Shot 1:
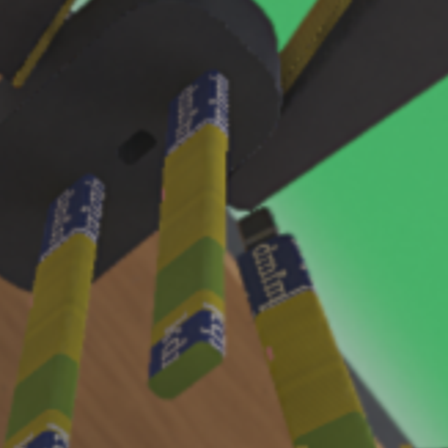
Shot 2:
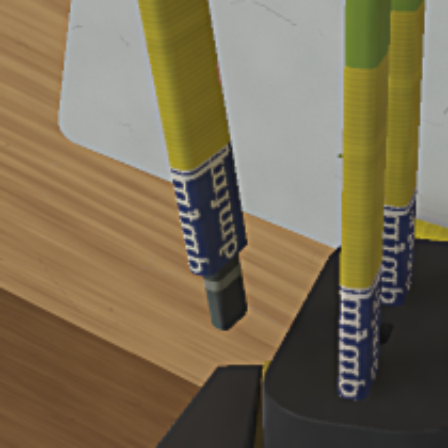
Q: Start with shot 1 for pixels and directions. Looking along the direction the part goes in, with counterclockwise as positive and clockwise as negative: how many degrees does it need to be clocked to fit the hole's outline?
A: 18.9°
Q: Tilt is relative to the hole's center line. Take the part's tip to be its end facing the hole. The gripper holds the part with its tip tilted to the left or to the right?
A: The tip is tilted to the left.
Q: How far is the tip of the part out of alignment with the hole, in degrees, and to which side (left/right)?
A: 9.0 degrees, left
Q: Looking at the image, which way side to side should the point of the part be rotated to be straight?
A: Right
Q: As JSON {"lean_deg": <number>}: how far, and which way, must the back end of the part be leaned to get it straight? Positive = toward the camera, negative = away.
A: {"lean_deg": -3.4}
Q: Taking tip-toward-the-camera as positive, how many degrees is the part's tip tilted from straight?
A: -3.4 degrees
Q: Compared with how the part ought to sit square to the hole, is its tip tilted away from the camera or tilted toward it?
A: Away from the camera
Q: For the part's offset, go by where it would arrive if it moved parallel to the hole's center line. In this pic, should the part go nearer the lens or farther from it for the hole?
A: Nearer
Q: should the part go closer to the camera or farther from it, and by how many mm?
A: closer to the camera, 8 mm
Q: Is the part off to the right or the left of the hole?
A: It's off to the right.
